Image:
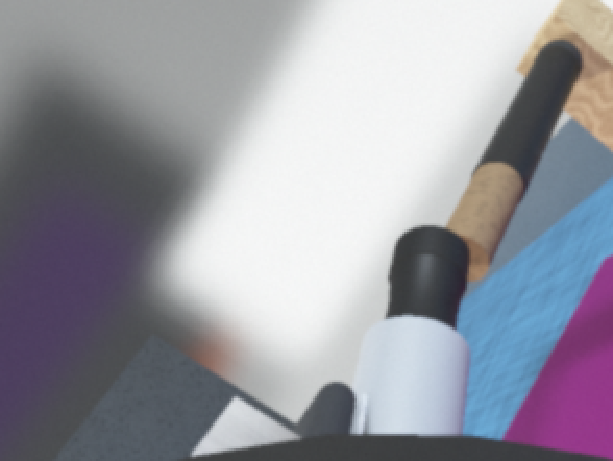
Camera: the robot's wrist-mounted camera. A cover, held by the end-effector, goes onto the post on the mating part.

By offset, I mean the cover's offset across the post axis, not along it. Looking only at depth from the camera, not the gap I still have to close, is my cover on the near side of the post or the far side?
It's on the near side.
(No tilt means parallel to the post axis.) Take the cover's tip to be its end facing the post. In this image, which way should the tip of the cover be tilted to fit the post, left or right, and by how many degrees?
Right, 14 degrees
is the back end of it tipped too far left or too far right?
right
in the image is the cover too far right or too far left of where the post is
too far left
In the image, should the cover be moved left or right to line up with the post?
Right
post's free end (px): [460, 259]
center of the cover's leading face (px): [432, 254]
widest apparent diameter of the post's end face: 58 px
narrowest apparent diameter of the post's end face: 44 px
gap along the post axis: 0.0052 m
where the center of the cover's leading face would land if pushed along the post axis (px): [439, 241]
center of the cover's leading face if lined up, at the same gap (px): [454, 272]
